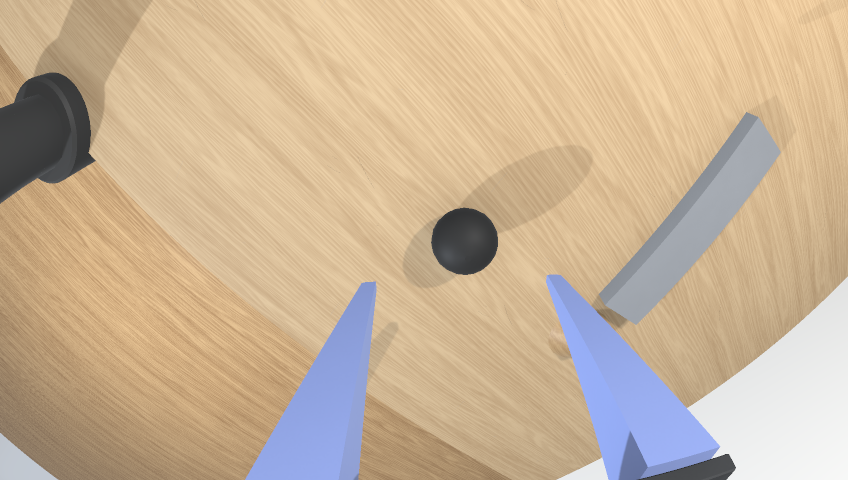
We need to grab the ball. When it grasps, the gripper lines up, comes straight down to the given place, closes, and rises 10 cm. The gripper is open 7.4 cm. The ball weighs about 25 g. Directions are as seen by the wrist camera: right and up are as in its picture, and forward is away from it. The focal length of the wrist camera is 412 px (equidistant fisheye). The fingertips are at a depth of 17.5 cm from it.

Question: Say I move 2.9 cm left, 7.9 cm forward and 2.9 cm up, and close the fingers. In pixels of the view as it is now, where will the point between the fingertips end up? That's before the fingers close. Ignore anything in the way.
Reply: (403, 222)

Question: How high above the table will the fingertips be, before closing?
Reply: 2.5 cm

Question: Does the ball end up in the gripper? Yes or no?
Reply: No

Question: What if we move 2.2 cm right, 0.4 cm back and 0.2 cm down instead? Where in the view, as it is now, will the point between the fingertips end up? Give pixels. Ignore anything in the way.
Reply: (514, 287)

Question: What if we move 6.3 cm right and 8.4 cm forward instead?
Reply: (547, 267)

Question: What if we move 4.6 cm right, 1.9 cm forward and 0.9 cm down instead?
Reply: (551, 294)

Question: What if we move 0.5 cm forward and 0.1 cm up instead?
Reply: (461, 278)
